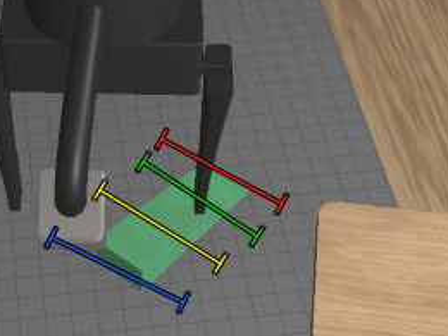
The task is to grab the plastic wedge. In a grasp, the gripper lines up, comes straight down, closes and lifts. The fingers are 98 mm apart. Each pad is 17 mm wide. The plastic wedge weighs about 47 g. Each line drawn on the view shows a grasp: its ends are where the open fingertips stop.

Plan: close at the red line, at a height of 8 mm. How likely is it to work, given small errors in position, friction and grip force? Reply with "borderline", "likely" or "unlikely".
unlikely
